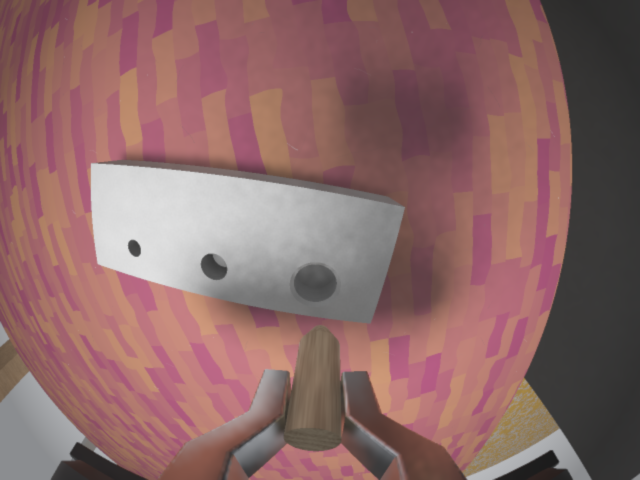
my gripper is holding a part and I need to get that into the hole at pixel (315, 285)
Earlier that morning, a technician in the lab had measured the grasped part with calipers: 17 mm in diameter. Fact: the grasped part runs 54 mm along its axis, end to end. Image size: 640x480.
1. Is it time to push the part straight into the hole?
Not yet. Swing the part's back end 2.7 deg right, pivoting on its tip. Shift the part 2.4 mm left and 23.0 mm toward the camera. Then guide it straight in.
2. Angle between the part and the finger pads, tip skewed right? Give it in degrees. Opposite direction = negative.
2.7
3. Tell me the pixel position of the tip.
(320, 331)
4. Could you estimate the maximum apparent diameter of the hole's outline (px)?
43 px
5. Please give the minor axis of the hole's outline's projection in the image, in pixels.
38 px
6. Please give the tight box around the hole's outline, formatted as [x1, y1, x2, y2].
[293, 266, 336, 303]
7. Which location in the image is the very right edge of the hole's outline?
(337, 285)
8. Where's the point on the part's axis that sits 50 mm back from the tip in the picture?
(313, 429)
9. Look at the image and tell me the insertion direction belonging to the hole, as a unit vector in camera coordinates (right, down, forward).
[0.00, -0.30, 0.95]
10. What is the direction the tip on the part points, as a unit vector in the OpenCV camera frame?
[0.05, -0.31, 0.95]
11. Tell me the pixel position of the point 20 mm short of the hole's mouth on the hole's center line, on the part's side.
(314, 313)
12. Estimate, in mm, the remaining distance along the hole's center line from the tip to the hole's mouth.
1.5 mm
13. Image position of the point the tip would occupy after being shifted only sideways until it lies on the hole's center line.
(315, 287)
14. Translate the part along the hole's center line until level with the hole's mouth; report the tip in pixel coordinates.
(320, 329)
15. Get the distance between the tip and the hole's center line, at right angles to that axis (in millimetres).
23.1 mm
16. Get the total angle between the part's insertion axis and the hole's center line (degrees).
2.7 deg
